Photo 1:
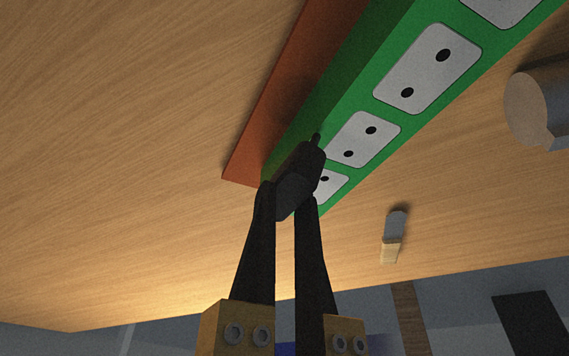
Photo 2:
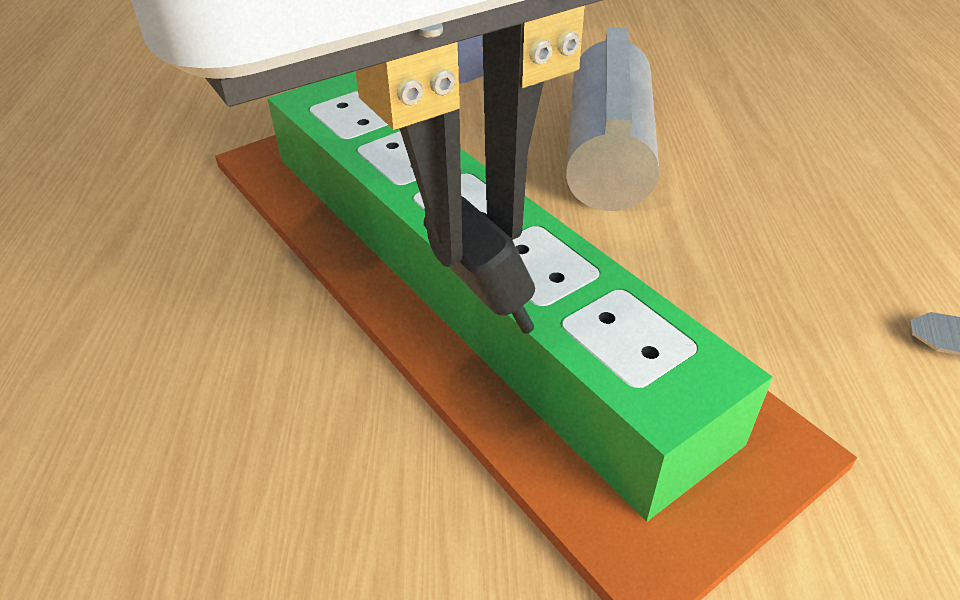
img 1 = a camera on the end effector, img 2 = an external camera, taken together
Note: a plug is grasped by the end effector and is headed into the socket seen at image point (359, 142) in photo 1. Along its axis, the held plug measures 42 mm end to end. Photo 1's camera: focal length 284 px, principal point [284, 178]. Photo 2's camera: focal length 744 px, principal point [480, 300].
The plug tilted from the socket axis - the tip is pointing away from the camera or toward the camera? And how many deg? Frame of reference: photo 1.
17° away
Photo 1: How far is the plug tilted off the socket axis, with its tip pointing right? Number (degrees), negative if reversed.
+13
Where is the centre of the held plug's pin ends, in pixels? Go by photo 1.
[306, 147]
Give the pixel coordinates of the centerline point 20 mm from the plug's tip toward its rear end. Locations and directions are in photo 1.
[296, 169]
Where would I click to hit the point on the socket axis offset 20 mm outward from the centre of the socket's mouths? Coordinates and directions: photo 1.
[366, 172]
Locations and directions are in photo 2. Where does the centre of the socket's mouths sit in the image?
[538, 263]
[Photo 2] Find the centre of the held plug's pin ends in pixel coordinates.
[511, 312]
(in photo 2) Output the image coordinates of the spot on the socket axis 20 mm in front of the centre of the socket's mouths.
[541, 217]
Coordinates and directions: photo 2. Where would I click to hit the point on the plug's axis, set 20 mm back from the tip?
[490, 275]
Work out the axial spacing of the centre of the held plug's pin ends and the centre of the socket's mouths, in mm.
1.3
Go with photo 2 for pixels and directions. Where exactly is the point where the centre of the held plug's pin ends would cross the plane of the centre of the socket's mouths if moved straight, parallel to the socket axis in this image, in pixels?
[511, 314]
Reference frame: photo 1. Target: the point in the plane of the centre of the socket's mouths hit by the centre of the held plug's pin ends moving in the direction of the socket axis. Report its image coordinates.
[306, 146]
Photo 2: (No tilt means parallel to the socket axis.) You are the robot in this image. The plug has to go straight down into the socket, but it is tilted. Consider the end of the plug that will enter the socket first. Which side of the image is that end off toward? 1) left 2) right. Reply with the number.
2
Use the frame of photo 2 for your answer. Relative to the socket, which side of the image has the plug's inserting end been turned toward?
Right
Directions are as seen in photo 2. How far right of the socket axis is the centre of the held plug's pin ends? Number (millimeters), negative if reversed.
-8.6
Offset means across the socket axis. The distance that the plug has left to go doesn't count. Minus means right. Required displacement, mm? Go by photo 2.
-8.6 mm
